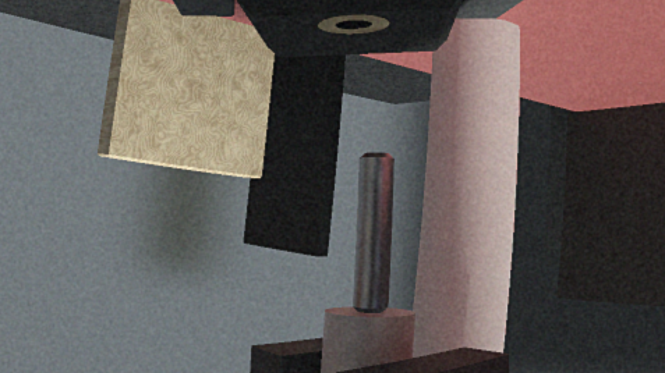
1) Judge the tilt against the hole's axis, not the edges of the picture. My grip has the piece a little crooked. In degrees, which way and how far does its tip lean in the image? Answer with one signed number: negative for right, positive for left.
-3°

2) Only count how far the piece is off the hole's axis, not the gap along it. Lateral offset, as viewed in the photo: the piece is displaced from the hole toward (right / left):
Right

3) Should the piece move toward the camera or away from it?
toward

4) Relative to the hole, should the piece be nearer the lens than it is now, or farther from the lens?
Nearer
